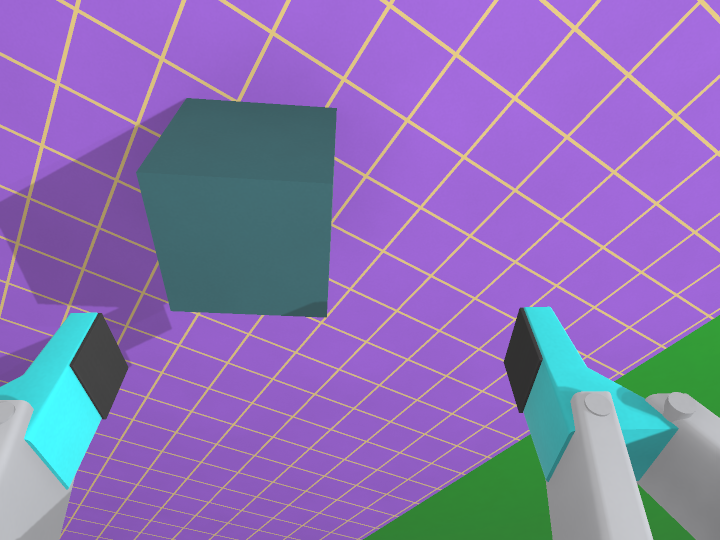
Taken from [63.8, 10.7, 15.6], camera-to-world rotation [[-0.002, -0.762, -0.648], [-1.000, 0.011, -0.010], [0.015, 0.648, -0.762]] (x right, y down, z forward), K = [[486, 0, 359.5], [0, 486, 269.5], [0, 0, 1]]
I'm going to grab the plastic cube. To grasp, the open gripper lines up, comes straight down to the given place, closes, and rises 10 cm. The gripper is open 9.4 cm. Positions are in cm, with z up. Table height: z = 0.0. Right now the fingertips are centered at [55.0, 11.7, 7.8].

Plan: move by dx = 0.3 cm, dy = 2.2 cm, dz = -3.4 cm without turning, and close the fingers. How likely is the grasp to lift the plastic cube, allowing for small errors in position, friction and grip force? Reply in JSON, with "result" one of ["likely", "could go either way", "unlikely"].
{"result": "likely"}
